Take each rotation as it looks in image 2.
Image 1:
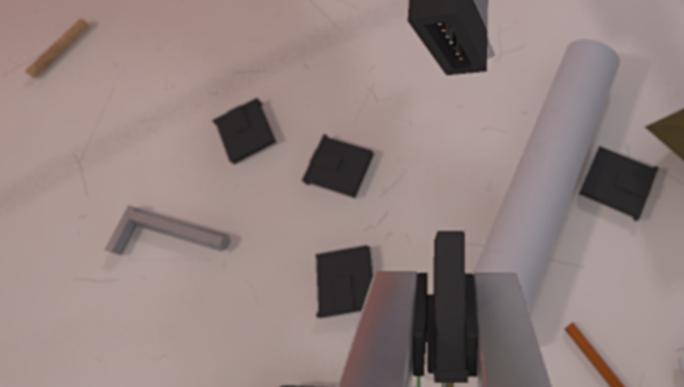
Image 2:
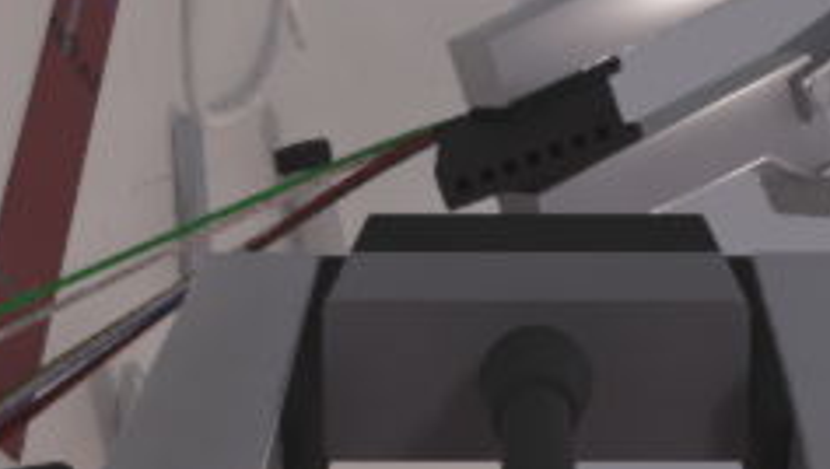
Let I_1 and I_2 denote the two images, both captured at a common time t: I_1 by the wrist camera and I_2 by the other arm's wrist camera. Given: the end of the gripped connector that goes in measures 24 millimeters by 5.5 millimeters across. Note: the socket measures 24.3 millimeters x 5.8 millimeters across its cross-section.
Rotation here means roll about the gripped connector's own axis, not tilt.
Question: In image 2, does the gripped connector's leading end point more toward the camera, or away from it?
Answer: Toward
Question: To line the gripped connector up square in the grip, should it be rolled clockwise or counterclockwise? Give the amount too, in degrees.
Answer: 3° clockwise
